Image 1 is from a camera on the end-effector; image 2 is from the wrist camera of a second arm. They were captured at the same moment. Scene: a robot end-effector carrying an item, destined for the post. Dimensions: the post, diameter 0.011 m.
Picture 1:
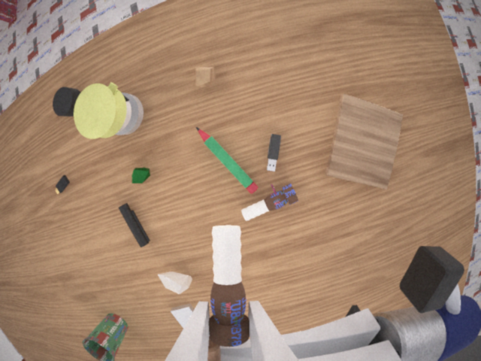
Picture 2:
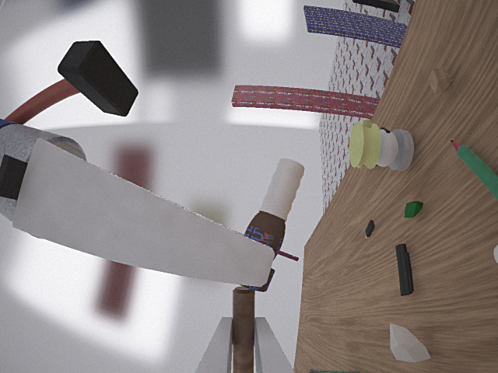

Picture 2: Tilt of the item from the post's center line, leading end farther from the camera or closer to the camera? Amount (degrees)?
closer, 1.0°
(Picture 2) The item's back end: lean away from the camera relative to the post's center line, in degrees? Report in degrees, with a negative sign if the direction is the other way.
1.0
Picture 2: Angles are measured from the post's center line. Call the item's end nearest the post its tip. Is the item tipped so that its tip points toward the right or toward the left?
Its tip points toward the left.
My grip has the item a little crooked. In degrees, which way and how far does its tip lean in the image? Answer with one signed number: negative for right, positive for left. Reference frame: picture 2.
21.7°
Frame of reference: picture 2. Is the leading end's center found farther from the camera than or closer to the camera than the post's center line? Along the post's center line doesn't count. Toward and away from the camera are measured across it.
closer
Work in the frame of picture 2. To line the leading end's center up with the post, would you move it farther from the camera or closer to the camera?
farther
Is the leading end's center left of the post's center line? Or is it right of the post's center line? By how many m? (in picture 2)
right, 0.0006 m
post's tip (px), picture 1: (209, 342)
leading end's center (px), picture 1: (229, 336)
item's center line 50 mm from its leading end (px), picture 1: (226, 244)
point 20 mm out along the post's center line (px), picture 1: (207, 319)
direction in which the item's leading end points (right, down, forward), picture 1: [0.02, 1.00, -0.08]
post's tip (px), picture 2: (243, 287)
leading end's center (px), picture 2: (245, 282)
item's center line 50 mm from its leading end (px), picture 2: (286, 180)
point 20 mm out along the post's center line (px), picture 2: (244, 247)
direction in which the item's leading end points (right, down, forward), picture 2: [-0.38, 0.91, -0.17]
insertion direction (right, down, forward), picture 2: [-0.01, 0.99, -0.17]
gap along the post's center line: 0.0049 m
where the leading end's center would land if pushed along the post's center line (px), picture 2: (245, 293)
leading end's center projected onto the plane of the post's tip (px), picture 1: (229, 341)
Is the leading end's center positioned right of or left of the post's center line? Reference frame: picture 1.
right
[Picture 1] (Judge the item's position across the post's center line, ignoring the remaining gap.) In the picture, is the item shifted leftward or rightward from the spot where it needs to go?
It's shifted rightward.
